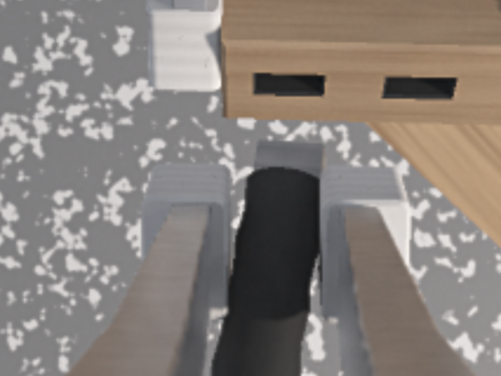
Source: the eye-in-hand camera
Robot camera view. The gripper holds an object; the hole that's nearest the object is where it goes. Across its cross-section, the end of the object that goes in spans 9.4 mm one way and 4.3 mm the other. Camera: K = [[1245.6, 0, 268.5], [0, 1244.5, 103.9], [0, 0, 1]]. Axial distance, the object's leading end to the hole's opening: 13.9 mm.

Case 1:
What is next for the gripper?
Swing the object's rear end 7.7° right, pivoting on its tip. Roll it 6.8° clockwise, as seen from its rear end. Move the object 1 mm left and 4 mm farther from the camera. Then push it straight in.
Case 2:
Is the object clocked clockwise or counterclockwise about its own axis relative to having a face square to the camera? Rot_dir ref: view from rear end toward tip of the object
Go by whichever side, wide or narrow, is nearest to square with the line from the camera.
counterclockwise
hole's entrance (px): x=288, y=85
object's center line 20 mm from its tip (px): x=271, y=277
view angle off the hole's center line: 54.8°
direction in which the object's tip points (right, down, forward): [0.15, -0.83, 0.54]
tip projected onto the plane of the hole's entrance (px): x=293, y=69
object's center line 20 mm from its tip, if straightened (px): x=291, y=277
